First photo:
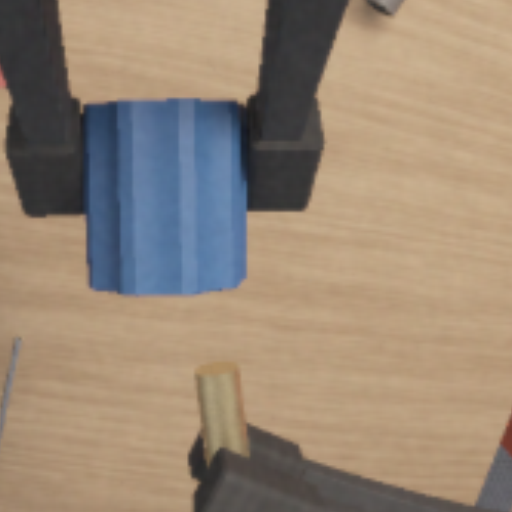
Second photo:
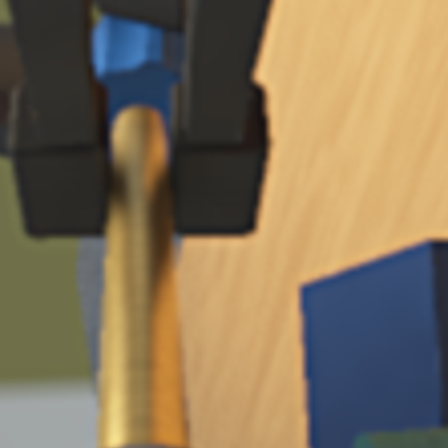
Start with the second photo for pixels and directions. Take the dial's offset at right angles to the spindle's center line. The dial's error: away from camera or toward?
Away from the camera.
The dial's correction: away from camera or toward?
Toward the camera.
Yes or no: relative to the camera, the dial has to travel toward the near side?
Yes
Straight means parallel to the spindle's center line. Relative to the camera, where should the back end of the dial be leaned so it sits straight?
Away from the camera
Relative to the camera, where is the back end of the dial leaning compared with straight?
Toward the camera
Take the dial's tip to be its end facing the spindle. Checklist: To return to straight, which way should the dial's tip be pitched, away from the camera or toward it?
The tip should be pitched 6° toward the camera.
